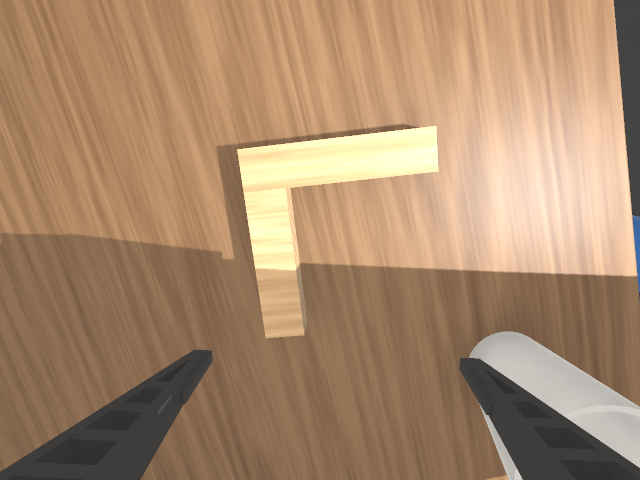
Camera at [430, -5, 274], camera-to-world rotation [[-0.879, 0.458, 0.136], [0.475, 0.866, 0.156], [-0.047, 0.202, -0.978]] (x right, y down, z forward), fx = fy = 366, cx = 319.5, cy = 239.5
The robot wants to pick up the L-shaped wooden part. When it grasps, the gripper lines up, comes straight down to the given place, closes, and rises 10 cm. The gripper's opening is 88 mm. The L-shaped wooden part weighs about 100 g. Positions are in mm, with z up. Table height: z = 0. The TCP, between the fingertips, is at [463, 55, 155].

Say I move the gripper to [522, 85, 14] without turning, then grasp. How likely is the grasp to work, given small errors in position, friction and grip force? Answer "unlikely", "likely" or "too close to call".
likely

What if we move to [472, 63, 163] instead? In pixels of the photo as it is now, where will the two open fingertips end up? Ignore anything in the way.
[195, 397] and [452, 406]

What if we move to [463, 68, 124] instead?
[250, 345] and [449, 351]

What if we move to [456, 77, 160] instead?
[257, 407] and [511, 416]

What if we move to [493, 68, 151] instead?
[168, 411] and [397, 420]

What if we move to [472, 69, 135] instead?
[227, 369] and [438, 375]

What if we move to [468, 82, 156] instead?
[238, 423] and [479, 432]

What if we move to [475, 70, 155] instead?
[208, 401] and [447, 410]
